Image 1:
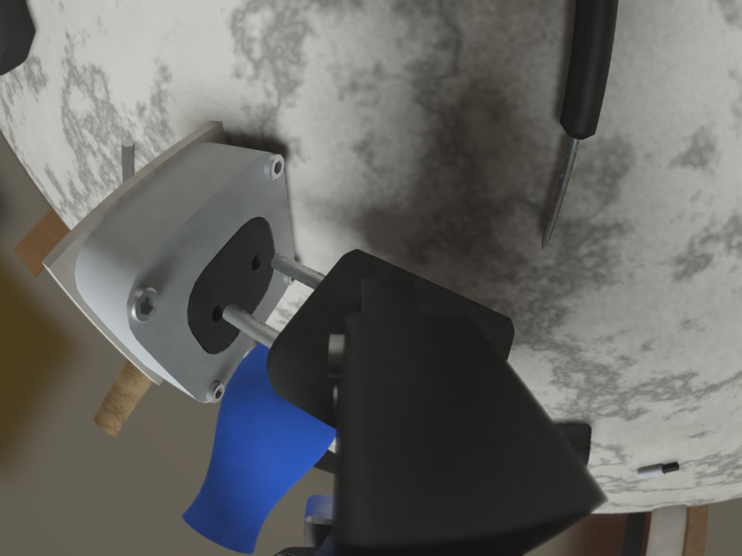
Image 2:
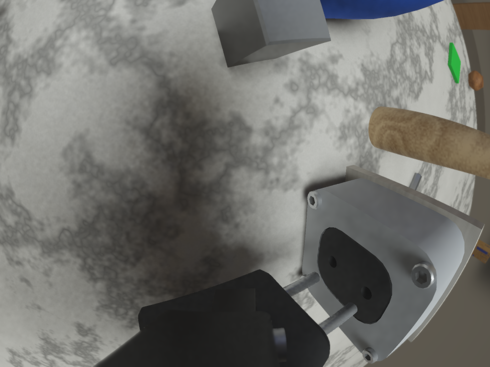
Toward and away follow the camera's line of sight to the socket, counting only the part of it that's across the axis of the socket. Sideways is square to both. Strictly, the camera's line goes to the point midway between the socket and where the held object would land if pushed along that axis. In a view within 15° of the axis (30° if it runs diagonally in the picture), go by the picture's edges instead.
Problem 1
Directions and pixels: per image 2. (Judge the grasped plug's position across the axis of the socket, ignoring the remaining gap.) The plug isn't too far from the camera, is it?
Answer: Yes, it is.
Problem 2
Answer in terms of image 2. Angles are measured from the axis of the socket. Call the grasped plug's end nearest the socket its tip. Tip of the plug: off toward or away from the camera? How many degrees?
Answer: Away, 5°
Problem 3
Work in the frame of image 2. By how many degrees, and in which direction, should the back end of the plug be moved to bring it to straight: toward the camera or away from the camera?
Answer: 5°, away from the camera
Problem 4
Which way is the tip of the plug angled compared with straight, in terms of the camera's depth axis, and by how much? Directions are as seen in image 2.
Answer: Away from the camera, 5°
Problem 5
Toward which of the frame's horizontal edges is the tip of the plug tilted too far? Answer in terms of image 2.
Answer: Toward the top edge
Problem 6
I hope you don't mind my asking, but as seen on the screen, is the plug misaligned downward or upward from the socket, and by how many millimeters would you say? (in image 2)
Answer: Downward, 2.2 mm
